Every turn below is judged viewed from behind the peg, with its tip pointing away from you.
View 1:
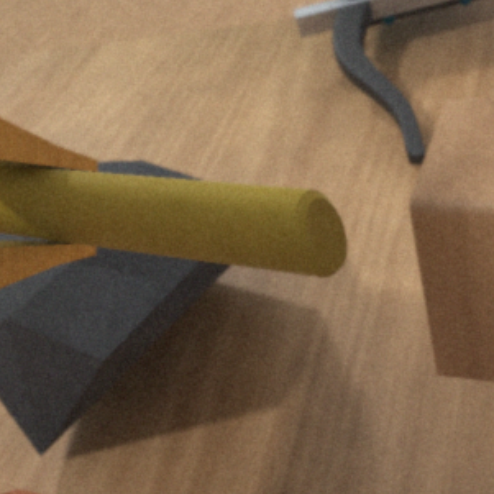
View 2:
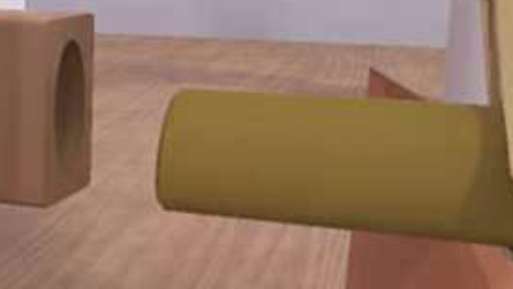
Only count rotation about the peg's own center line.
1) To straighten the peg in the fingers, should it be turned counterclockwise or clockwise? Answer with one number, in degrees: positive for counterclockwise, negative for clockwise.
-25
